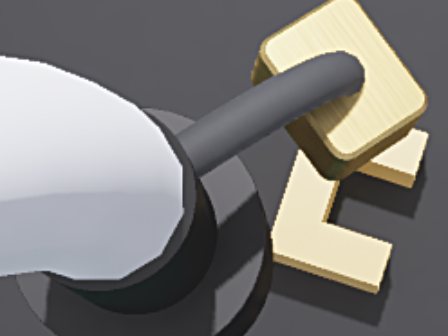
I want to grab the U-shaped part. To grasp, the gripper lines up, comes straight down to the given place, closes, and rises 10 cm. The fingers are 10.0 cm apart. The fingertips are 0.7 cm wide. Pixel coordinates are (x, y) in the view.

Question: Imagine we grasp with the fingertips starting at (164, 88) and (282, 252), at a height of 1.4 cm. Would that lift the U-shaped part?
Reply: No.
